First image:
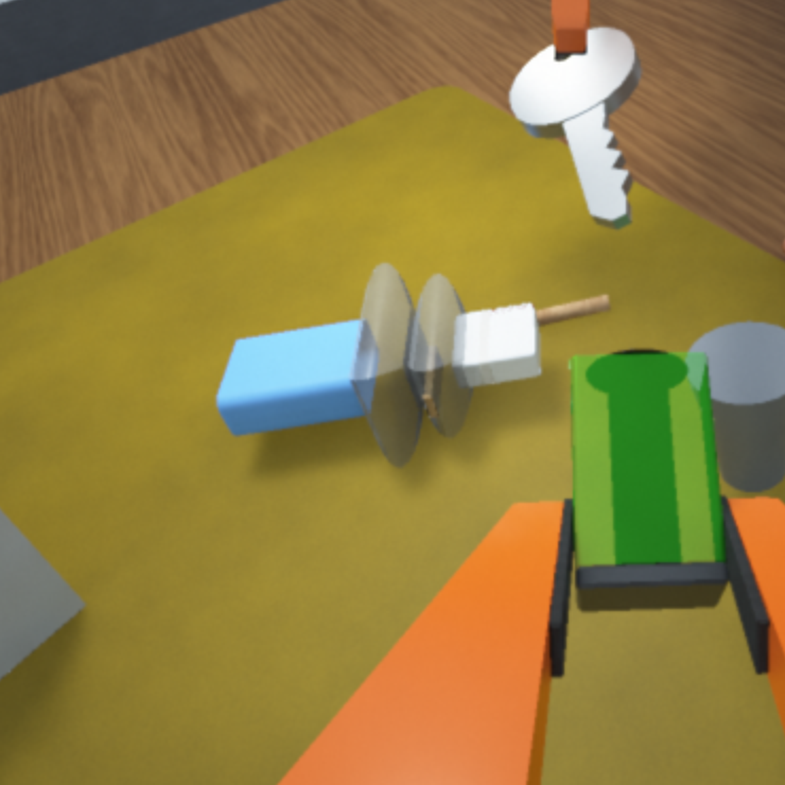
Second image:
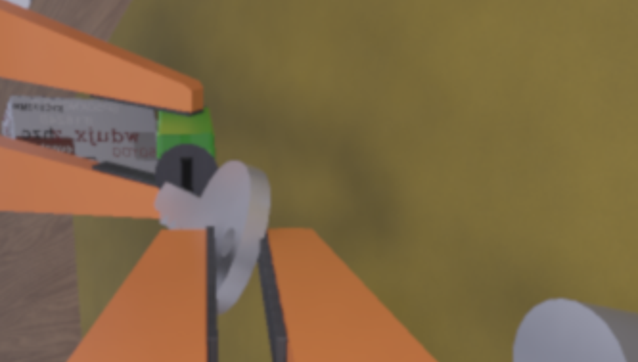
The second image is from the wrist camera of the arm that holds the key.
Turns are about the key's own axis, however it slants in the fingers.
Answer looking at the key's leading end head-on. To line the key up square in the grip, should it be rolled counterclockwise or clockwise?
Clockwise
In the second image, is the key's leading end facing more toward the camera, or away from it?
Away
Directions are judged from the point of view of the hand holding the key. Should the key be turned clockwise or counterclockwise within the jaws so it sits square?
Counterclockwise
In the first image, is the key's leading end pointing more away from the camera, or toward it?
Toward
